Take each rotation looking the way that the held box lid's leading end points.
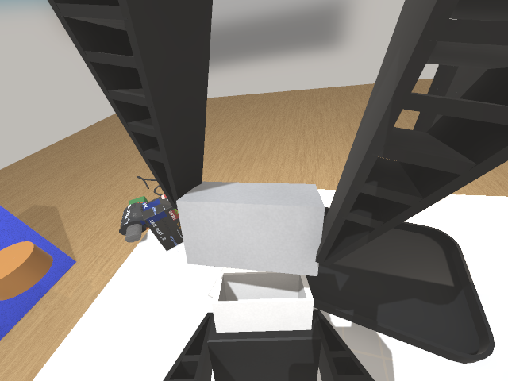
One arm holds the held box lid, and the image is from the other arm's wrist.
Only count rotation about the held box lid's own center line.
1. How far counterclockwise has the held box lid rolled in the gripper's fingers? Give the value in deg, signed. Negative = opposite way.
12
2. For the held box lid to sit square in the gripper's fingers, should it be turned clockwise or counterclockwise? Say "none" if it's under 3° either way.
clockwise
